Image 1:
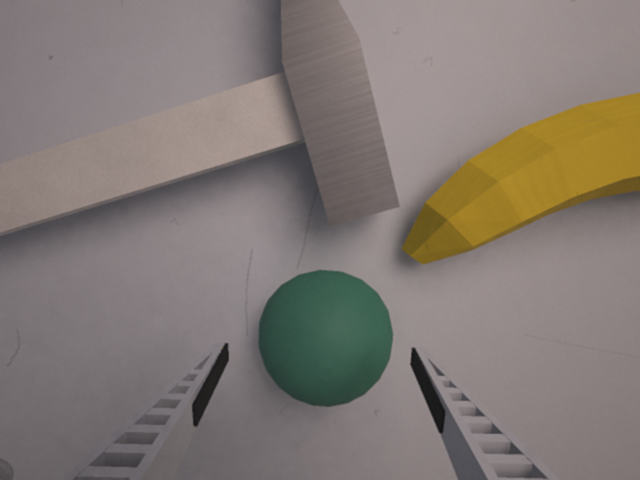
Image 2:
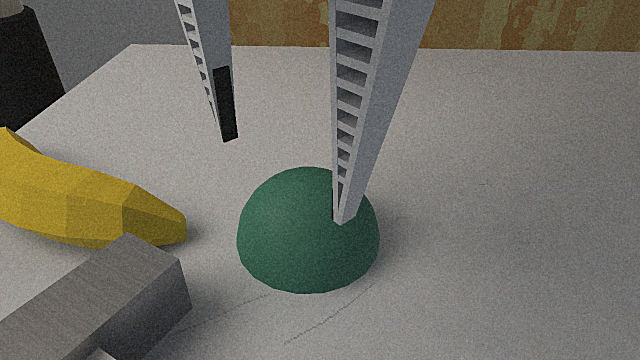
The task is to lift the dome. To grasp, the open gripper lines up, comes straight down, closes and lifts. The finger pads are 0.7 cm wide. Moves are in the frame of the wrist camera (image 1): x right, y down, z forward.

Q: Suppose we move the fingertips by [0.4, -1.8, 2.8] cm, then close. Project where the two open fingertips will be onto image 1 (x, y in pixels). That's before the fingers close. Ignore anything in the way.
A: [256, 288] and [403, 291]

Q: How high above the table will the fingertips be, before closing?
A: 1.3 cm

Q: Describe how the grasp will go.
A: A finger catches its edge, and pushes it aside.

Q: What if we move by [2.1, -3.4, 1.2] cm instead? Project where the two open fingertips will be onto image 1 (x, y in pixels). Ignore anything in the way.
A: [294, 251] and [459, 255]
